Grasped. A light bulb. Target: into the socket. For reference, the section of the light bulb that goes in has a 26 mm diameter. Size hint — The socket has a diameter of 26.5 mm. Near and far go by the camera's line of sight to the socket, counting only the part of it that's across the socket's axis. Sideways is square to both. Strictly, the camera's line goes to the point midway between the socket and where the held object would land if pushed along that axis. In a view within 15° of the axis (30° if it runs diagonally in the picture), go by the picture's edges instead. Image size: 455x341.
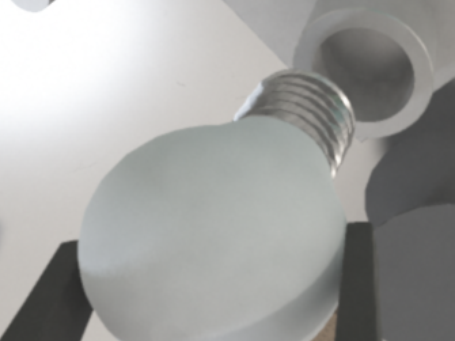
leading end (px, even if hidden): [306, 114]
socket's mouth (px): [363, 77]
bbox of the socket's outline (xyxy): [312, 27, 414, 122]
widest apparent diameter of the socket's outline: 105 px
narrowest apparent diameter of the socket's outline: 92 px
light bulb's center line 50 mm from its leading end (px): [233, 234]
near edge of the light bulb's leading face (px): [317, 74]
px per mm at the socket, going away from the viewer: 3.5
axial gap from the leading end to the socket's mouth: 12.7 mm
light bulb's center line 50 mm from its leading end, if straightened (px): [263, 232]
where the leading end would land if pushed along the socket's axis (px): [314, 92]
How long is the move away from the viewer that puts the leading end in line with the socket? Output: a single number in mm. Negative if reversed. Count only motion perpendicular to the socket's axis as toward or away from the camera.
-8.9
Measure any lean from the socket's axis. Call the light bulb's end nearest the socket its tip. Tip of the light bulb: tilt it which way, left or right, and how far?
5.9° to the left
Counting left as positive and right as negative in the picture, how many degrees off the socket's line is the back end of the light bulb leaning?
5.9°
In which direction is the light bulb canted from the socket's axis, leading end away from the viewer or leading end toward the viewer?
toward
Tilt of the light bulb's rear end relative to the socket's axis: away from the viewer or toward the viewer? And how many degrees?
away, 3.1°
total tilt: 6.7°
